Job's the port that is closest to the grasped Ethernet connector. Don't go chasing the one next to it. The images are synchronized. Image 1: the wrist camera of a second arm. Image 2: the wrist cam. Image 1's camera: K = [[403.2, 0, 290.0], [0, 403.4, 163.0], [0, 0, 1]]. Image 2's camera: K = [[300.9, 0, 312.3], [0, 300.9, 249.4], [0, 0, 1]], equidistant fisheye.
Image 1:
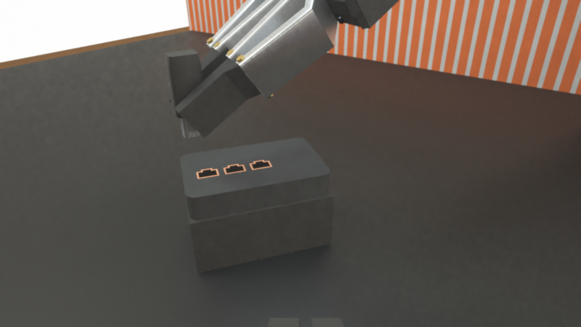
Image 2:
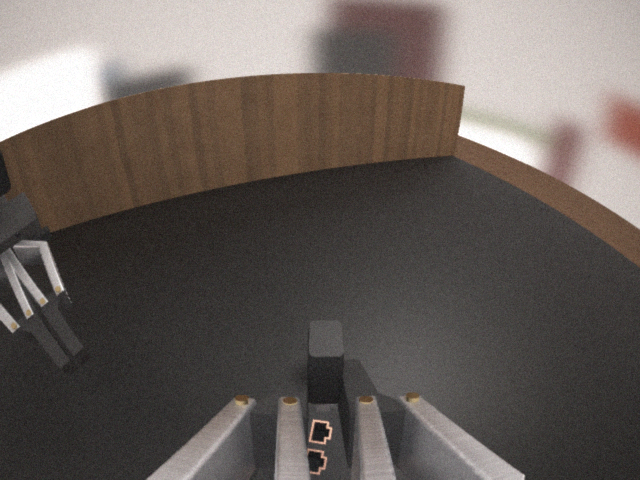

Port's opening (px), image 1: (207, 173)
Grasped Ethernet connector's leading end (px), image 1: (193, 135)
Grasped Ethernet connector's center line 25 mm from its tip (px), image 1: (187, 97)
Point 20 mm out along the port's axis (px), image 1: (204, 146)
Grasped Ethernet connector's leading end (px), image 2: (322, 401)
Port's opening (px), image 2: (319, 431)
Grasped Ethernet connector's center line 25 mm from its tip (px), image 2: (324, 375)
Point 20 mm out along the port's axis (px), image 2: (319, 418)
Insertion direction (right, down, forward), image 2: [0.00, 0.82, 0.57]
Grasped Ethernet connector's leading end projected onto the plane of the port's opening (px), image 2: (321, 422)
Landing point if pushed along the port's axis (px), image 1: (198, 175)
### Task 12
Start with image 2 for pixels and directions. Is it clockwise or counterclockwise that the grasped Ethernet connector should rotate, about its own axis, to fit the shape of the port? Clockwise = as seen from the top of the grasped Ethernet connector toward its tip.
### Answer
Clockwise
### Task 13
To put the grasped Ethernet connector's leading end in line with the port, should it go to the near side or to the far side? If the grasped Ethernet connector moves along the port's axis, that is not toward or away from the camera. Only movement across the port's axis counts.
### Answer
Near side
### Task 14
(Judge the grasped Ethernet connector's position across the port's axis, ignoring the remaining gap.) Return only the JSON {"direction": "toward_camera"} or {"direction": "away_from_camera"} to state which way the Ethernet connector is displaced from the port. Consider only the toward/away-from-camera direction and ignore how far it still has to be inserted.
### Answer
{"direction": "away_from_camera"}
